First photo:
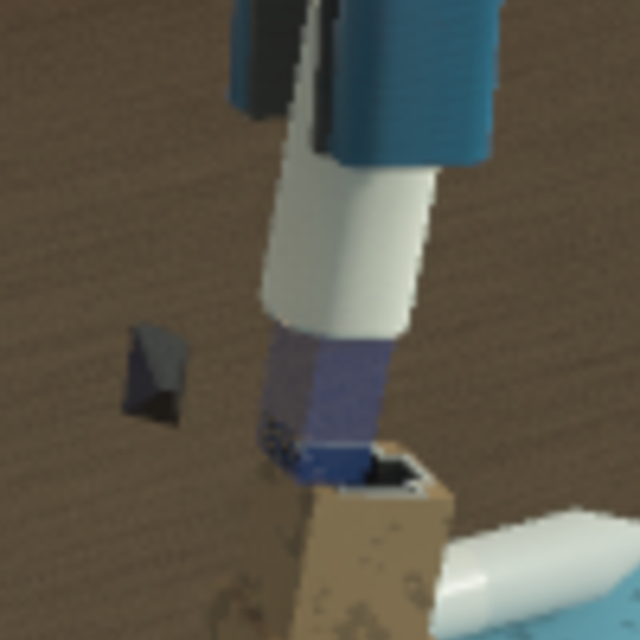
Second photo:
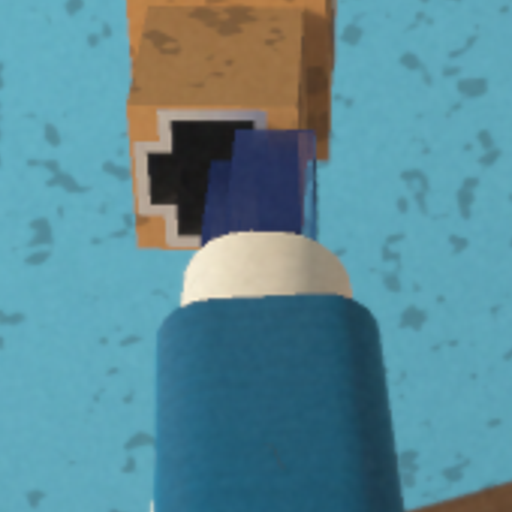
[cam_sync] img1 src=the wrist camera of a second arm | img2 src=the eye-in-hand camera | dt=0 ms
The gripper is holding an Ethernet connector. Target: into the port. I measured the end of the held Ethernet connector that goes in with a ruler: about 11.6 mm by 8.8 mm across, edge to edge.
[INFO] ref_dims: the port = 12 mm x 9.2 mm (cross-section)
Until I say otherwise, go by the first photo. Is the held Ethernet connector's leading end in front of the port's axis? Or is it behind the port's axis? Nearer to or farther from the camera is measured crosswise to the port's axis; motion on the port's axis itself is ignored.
in front
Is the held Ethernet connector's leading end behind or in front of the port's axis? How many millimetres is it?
in front, 1.9 mm
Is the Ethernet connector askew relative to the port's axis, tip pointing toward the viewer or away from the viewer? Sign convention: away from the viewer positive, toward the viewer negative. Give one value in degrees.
0
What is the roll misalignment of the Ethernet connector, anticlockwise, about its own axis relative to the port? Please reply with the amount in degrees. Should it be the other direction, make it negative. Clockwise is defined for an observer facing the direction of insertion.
0
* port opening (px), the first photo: [357, 467]
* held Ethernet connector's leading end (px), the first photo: [305, 464]
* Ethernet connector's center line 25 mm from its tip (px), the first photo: [350, 215]
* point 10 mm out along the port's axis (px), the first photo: [375, 370]
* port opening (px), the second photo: [215, 179]
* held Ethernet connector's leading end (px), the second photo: [277, 185]
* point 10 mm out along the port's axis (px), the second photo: [205, 255]
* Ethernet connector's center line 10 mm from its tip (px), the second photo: [271, 261]
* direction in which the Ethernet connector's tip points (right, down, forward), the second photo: [0.11, -0.41, 0.90]
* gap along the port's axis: 0.2 mm
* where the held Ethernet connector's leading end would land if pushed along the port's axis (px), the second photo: [277, 183]
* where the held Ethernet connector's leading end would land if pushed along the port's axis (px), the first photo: [305, 465]
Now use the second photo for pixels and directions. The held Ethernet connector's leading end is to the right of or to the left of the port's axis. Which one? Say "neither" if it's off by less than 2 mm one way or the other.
right
